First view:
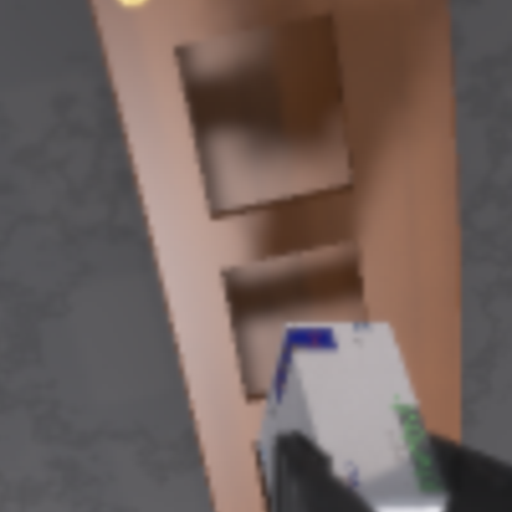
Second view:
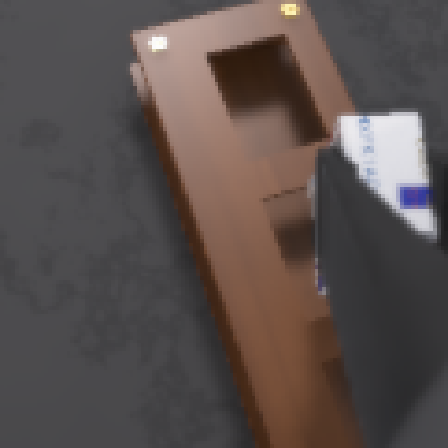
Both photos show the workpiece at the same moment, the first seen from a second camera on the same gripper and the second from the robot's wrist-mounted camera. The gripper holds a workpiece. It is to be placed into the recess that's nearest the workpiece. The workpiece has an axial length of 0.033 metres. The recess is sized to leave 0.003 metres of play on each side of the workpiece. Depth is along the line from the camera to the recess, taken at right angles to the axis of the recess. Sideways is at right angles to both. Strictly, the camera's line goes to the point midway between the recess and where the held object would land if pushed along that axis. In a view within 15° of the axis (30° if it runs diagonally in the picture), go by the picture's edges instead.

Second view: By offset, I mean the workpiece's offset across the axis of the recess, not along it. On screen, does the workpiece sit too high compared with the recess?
No

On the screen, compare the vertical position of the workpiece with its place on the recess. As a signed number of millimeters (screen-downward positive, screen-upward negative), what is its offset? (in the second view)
+4.0 mm

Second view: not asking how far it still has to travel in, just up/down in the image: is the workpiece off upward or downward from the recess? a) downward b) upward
a

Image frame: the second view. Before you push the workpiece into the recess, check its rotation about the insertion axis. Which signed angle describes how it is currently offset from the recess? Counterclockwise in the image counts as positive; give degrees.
-16°

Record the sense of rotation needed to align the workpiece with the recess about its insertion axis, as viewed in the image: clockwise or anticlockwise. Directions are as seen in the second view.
anticlockwise

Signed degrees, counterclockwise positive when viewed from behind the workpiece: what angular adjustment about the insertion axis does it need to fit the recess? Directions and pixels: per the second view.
+16
